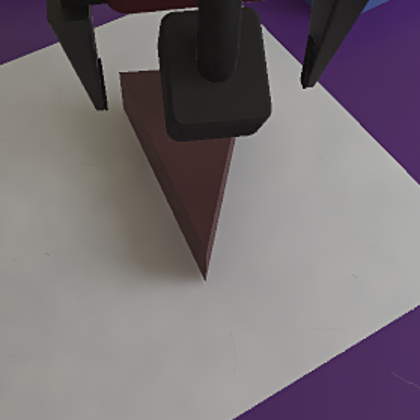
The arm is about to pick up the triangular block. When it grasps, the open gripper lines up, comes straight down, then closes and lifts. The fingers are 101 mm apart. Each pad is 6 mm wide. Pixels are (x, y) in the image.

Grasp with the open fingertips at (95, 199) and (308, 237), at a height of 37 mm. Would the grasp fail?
Yes.
